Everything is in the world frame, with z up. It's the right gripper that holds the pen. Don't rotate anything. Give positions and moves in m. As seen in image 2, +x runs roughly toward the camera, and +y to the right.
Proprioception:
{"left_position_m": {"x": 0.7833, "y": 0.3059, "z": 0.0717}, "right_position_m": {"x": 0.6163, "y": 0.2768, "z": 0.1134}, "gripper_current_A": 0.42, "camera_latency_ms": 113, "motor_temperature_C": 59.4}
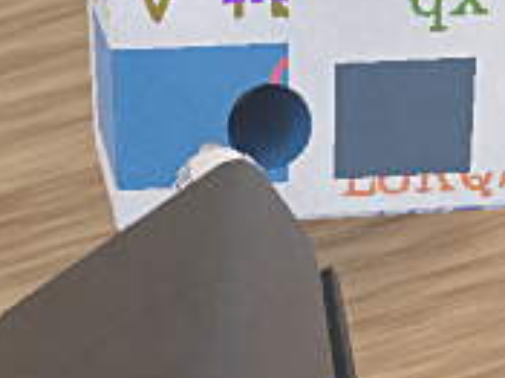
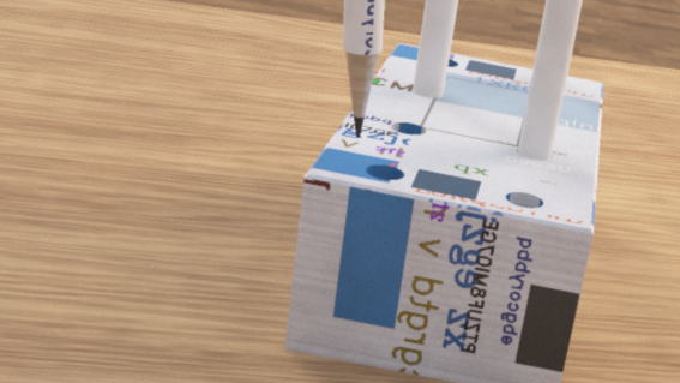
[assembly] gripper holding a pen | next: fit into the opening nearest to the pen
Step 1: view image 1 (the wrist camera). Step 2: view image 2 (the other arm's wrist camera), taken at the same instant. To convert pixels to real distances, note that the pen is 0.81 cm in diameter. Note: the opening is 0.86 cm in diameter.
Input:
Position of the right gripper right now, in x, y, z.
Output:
{"x": 0.6163, "y": 0.2768, "z": 0.1134}
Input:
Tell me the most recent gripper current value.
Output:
0.42 A
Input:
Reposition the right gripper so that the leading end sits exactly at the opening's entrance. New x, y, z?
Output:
{"x": 0.6174, "y": 0.2836, "z": 0.1067}
